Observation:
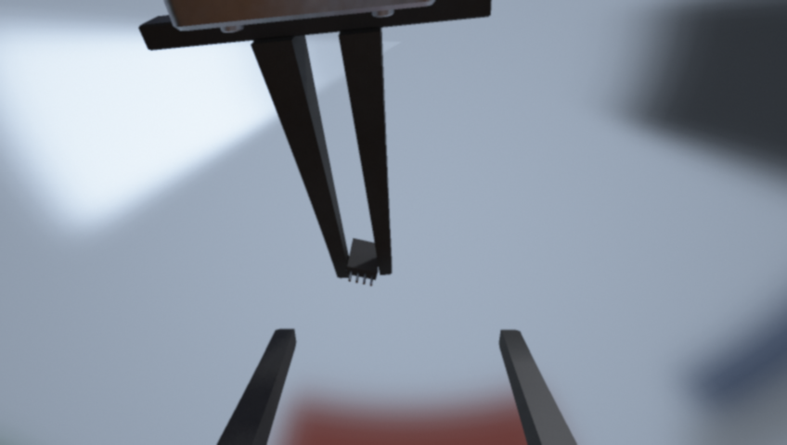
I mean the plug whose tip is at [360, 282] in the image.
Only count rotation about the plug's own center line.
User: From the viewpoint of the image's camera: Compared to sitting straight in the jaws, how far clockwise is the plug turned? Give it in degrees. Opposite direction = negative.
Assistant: 19
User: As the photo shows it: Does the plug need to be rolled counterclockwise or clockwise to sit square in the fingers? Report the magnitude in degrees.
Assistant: Counterclockwise, 19°
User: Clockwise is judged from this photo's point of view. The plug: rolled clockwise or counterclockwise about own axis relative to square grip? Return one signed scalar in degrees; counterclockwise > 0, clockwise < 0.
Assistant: -19
